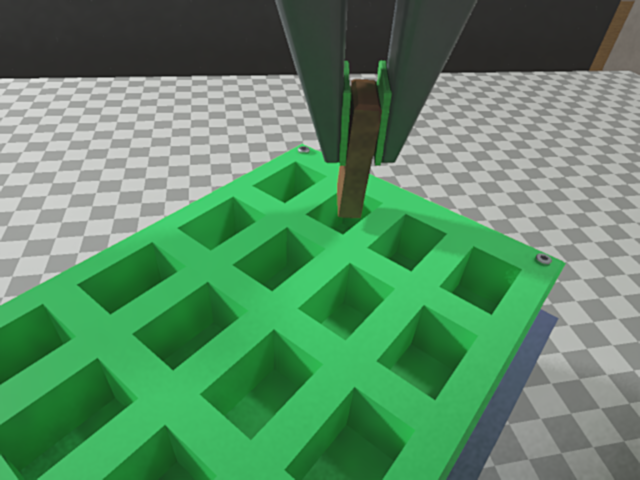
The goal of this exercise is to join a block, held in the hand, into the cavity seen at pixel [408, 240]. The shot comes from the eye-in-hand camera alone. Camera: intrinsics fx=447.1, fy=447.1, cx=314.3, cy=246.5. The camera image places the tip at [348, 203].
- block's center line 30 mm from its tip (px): [362, 116]
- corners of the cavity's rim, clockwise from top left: [366, 247], [405, 213], [447, 233], [411, 271]
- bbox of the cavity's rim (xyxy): [366, 213, 447, 271]
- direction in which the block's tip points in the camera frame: [-0.07, 0.67, 0.74]
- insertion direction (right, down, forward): [-0.06, 0.75, 0.66]
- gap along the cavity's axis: 4 mm
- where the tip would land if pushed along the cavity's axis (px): [346, 213]

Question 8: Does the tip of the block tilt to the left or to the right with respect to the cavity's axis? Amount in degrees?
left, 2 degrees

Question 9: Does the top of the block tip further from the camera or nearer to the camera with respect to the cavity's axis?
nearer

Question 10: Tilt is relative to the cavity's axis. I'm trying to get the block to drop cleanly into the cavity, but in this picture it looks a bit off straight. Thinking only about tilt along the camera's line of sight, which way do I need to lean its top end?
Away from the camera

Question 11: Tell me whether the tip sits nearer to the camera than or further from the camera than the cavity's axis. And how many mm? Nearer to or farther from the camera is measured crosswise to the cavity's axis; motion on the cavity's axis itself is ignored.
further, 8 mm

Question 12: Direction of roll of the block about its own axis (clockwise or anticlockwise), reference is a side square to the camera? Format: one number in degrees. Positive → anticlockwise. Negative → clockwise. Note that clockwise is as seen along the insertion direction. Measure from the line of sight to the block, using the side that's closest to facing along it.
9

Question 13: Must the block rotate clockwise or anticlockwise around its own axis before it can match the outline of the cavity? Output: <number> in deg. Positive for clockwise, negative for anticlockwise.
39
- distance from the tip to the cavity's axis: 21 mm
